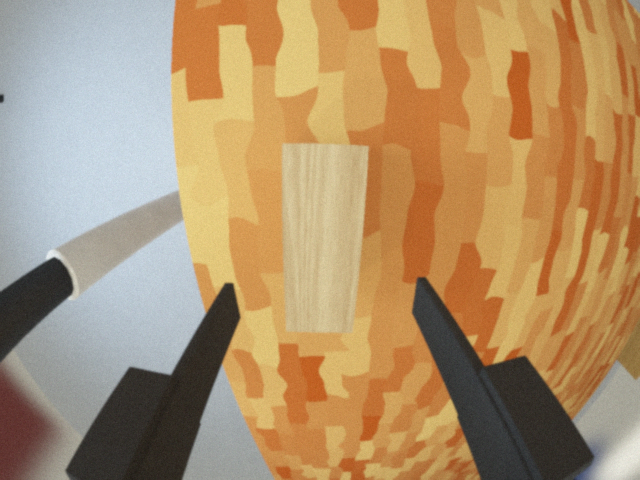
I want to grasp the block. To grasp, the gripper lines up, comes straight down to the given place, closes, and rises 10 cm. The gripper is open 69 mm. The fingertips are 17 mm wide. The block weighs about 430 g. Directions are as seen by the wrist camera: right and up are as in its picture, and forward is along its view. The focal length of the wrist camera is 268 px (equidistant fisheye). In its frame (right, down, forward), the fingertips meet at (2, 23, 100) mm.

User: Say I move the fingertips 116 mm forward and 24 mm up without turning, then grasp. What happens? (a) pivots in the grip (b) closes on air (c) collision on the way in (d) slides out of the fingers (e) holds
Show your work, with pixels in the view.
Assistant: Open fingertips: (280, 239) and (365, 236)
Their height above the table: 60 mm
Way in: clear.
The fingers overlap it by 28 mm from their tips.
Width at the pads: 56 mm
Once gripped, the pads press on it head-on.
Weight: about 430 g
Center of mass: (321, 231), 1 mm horizontally from the middle of where it's gripped
The pads can hold that.
Answer: e

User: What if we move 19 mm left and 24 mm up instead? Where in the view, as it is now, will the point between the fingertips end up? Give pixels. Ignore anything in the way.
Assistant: (276, 236)

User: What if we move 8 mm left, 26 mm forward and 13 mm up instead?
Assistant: (307, 261)

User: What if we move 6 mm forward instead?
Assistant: (325, 297)

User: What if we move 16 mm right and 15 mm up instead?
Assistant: (368, 261)

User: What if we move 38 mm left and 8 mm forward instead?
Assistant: (234, 293)

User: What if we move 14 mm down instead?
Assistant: (325, 334)

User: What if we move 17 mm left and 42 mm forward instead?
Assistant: (291, 282)

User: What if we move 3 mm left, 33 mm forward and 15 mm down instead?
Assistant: (317, 314)
